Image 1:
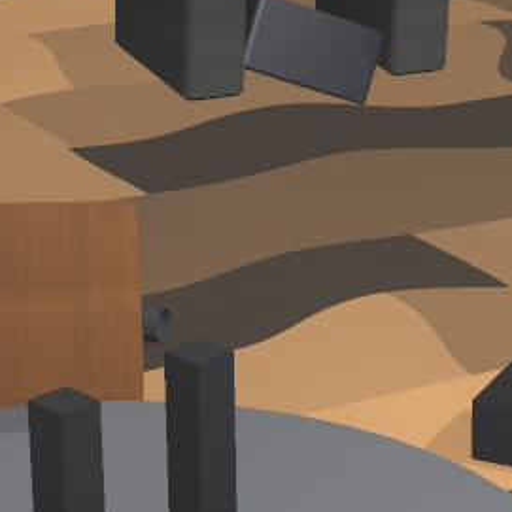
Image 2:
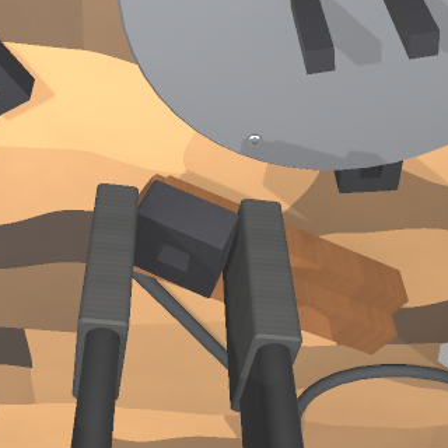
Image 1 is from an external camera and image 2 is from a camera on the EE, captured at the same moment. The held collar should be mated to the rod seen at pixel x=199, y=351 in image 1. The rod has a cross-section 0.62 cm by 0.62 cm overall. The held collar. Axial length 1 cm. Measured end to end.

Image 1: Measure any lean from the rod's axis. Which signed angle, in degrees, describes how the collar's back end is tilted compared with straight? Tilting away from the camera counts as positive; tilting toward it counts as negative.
+18°
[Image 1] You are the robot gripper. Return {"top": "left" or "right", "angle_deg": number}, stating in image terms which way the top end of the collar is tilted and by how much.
{"top": "right", "angle_deg": 17}
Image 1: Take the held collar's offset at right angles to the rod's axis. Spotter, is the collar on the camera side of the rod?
No
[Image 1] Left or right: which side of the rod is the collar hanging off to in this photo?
right
